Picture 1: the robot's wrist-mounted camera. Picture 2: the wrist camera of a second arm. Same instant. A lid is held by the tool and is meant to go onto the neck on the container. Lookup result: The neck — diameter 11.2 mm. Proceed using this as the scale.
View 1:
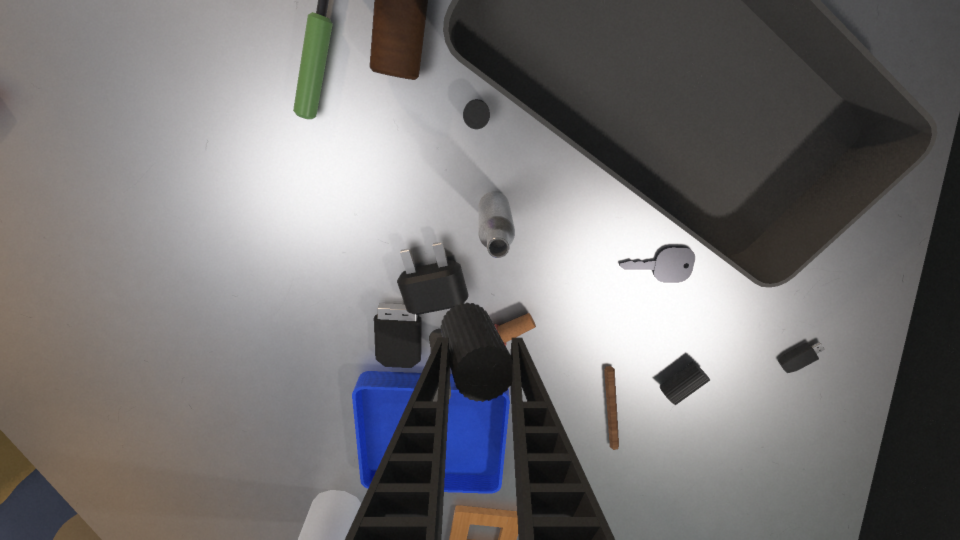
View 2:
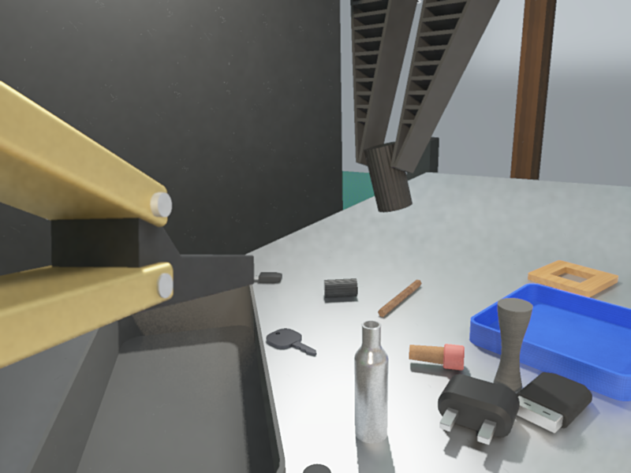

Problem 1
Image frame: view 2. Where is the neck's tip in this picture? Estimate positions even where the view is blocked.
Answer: (371, 324)
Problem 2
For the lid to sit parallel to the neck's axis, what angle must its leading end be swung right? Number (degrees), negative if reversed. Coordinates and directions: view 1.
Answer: +12
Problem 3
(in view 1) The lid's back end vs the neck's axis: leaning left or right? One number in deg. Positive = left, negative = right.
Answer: -12
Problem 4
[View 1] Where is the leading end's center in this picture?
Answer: (465, 326)
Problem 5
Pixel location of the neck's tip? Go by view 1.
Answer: (498, 247)
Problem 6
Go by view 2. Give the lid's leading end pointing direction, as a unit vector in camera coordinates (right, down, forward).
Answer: [0.25, 0.94, 0.21]
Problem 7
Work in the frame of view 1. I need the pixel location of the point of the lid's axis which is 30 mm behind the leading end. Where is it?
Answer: (483, 370)
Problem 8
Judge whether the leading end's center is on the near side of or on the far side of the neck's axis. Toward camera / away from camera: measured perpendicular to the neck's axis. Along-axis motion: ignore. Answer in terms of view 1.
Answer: Far side
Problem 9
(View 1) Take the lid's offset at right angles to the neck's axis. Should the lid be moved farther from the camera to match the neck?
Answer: No
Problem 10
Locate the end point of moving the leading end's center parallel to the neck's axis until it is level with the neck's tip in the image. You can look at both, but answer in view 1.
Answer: (470, 250)
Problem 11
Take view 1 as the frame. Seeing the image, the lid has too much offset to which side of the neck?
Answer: The left
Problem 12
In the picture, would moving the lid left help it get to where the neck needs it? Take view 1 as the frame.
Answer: No
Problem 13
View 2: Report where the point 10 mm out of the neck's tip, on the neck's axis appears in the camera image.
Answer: (371, 308)
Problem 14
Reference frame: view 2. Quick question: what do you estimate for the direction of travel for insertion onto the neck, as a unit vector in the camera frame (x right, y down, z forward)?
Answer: [0.03, 0.96, 0.28]
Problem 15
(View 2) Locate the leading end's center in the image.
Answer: (395, 207)
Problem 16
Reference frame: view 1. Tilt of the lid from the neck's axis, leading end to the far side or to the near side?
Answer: Far side
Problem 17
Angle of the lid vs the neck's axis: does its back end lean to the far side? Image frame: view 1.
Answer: No
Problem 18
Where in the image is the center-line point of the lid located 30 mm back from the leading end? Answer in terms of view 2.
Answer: (382, 149)
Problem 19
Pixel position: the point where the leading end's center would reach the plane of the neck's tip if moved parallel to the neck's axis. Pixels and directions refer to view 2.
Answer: (393, 331)
